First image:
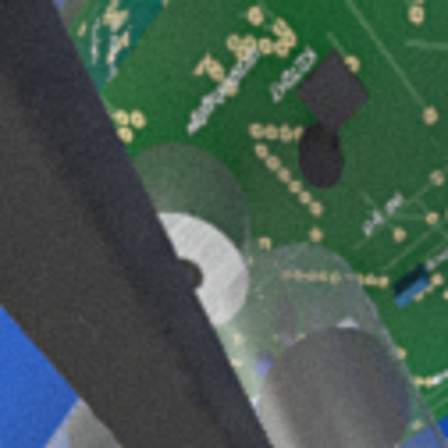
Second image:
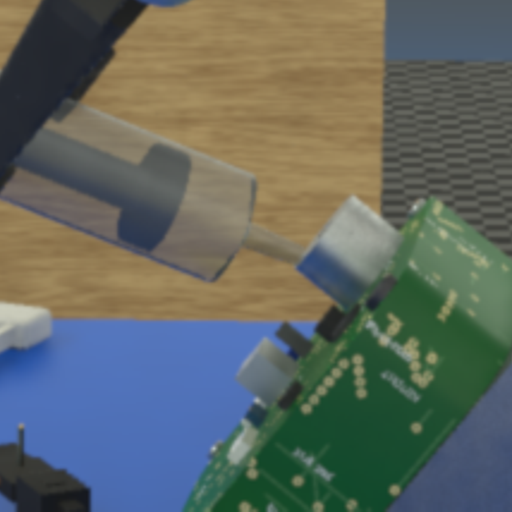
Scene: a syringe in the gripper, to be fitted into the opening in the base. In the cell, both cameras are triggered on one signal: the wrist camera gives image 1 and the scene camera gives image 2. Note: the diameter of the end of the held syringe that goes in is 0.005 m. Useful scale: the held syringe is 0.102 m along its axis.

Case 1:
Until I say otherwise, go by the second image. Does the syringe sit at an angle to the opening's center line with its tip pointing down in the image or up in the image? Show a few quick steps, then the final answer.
Tip at [300, 256]
50 mm back along its center line: [68, 162]
If it were straight, that would be at [102, 95]
The difference has a component of 72.4 px down in the image
At about 5.21 px/mm, that's 72.4 / 5.21 = 13.9 mm
Its tail end leans asin(13.9 / 50) = 16° that way, so its tip points up in the image
Answer: Up

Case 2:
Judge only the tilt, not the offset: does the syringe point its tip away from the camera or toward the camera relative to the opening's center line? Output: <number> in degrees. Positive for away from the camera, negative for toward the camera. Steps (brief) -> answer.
If it were straight, the syringe would be seen about 87° from end-on
It's seen about 73° from end-on
Its tail end leans 87 - 73 = 14° toward the camera, so its tip points away from the camera
Answer: 14

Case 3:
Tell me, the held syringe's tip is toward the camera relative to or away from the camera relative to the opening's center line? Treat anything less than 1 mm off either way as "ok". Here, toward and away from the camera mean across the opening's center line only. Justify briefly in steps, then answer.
The second image: tip at [300, 256], opening at [323, 231]
The first image: tip at [253, 251], opening at [185, 274]
Let g be the gap along the axis, d the offset away from the second image's camera, and s the offset downward in the second image
s ≈ 6.6 mm
In the second image it looks 0.3 mm out along the axis: 1.0 g + 0.06 d = 0.3
In the first image it looks -4.8 mm out along the axis: 0.66 g + 0.71 d + 0.24 s = -4.8
Solving: g = 0.9 mm, d = -9.8 mm
Answer: Toward

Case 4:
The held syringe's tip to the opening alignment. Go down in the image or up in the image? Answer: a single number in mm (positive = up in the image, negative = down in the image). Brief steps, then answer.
Tip at [300, 256], opening at [323, 231]
Gap along the axis ≈ 0.9 mm
Pushed straight in, it lands at [304, 259]
Its miss has a component of 33.9 px down in the image
Scale that way ≈ 5.11 px/mm
Offset = 33.9 / 5.11 = 6.6 mm
Answer: 6.6
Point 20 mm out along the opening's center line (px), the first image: [182, 382]
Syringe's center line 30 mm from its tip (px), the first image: [330, 401]
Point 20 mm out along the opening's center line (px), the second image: [245, 167]
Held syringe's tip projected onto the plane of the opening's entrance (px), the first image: [253, 246]

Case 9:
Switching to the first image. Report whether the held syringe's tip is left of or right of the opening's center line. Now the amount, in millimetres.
Right, 9.7 mm

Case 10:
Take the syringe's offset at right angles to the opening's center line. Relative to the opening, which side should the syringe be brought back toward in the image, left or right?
Left
